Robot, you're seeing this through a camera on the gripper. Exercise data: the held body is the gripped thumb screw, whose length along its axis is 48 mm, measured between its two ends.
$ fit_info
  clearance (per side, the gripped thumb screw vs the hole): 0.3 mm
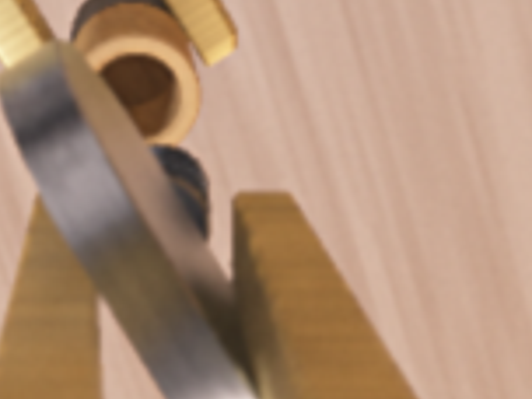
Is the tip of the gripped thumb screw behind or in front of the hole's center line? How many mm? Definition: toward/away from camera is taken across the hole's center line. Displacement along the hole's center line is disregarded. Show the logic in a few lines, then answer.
Tip at [162, 188], hole at [136, 98]
Gap along the axis ≈ 17.6 mm
Pushed straight in, it lands at [154, 135]
Its miss has a component of 39.4 px away from the viewer
Scale that way ≈ 8.4 px/mm
Offset = 39.4 / 8.4 = 4.7 mm
So: 4.7 mm behind

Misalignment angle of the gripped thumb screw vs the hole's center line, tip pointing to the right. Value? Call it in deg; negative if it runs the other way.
+3

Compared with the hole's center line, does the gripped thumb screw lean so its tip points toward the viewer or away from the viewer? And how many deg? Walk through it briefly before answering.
If it were straight, the gripped thumb screw would be seen about 20° from end-on
It's seen about 11° from end-on
Its tail end leans 20 - 11 = 9° toward the viewer, so its tip points away from the viewer
So: 9° away
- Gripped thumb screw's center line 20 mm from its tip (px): [159, 228]
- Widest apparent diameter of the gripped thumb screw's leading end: 93 px
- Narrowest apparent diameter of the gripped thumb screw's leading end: 91 px
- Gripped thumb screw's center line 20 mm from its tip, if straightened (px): [174, 264]
